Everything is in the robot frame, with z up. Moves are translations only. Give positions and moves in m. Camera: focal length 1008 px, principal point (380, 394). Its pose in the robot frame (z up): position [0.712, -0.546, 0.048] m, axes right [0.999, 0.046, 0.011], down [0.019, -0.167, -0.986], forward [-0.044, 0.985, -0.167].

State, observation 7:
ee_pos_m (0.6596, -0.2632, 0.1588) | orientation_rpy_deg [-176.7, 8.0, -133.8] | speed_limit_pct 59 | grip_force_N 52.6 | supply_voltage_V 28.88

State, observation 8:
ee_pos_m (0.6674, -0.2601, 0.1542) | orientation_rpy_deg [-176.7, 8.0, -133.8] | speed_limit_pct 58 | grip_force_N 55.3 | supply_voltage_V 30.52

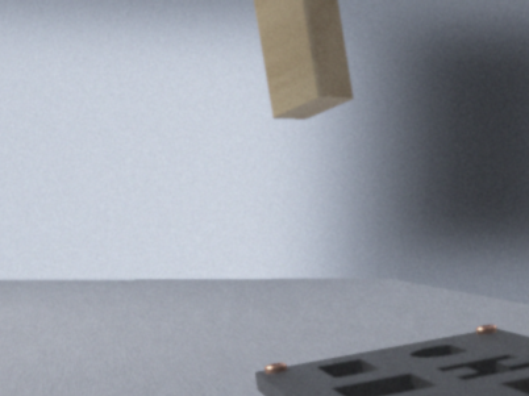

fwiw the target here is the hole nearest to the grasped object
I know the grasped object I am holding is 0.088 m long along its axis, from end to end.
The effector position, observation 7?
(0.6596, -0.2632, 0.1588)
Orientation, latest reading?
[-176.7, 8.0, -133.8]
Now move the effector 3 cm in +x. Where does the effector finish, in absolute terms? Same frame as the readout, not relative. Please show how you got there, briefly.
Now at (0.6674, -0.2601, 0.1542)
Move by (0.0300, 0.0000, 0.0000)
x: 0.6674 + 0.0300 = 0.6974
y: -0.2601 + 0.0000 = -0.2601
z: 0.1542 + 0.0000 = 0.1542
So: (0.6974, -0.2601, 0.1542)
